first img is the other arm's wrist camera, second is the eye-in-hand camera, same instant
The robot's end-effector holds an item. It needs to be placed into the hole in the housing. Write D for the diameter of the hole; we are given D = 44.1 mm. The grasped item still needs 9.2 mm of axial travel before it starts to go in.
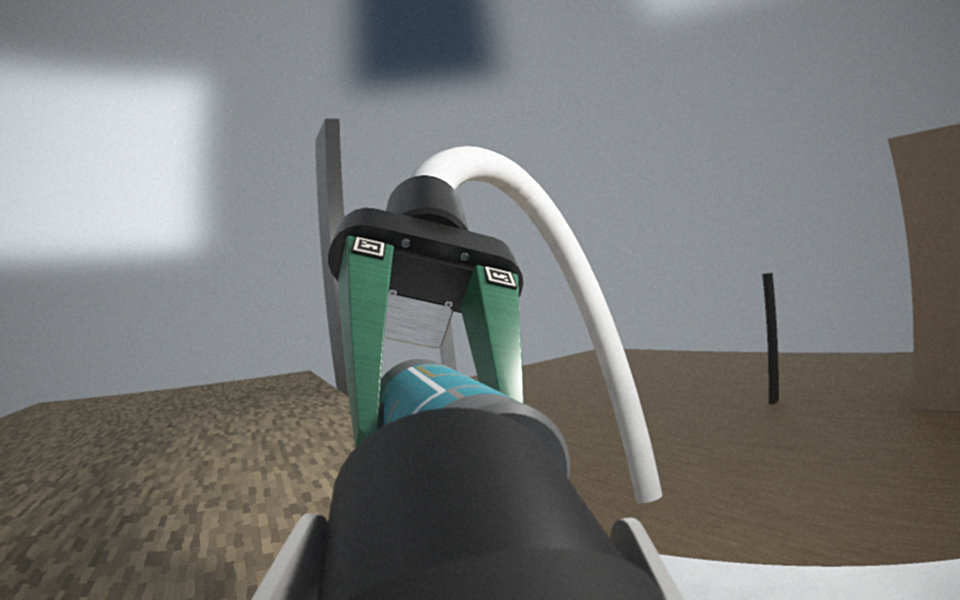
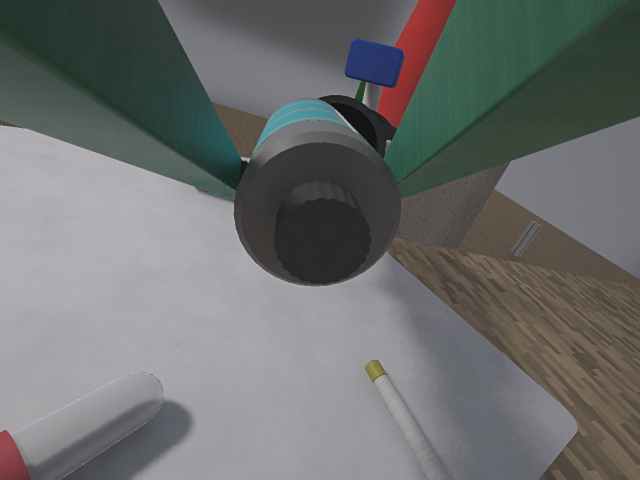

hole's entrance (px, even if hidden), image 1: (449, 511)
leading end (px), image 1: (500, 486)
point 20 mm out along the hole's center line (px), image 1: (439, 465)
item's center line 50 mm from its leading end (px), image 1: (444, 431)
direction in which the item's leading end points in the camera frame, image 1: [0.35, 0.00, -0.94]
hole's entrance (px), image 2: (334, 149)
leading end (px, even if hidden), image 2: (306, 143)
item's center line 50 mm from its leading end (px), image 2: (311, 172)
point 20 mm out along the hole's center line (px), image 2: (334, 149)
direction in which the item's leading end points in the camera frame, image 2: [-0.07, -0.46, 0.89]
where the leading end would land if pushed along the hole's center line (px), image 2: (308, 143)
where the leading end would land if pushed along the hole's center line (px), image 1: (510, 507)
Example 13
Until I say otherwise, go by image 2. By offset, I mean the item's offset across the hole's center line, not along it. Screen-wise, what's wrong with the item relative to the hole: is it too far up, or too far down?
It's too far up on the screen.
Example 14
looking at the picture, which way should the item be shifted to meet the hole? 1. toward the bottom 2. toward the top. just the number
1
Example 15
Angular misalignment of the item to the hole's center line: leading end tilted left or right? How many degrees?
left, 6°
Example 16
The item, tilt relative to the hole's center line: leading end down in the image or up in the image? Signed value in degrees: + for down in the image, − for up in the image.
-12
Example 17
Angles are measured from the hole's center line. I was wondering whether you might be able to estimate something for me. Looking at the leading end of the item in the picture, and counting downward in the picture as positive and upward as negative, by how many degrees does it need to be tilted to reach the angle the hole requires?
+12°
